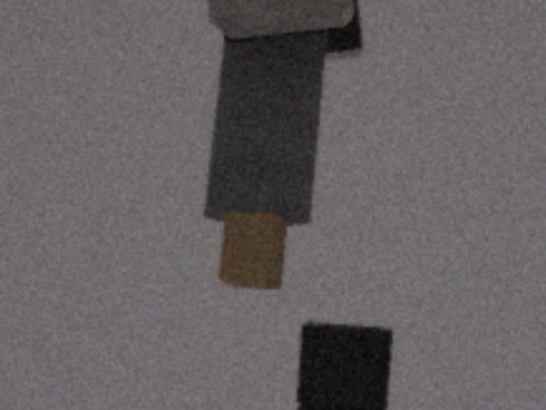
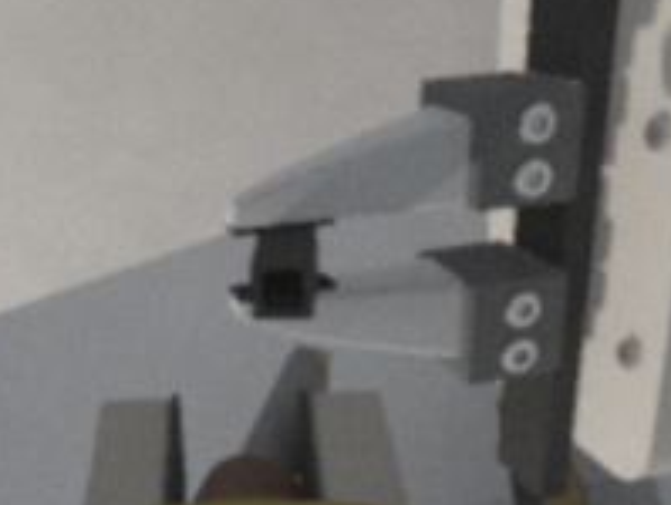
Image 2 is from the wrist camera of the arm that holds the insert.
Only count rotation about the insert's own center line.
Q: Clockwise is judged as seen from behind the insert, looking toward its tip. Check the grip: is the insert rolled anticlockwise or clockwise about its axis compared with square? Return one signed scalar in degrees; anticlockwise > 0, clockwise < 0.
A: -8

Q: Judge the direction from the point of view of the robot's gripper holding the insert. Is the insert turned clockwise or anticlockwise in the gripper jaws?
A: Clockwise
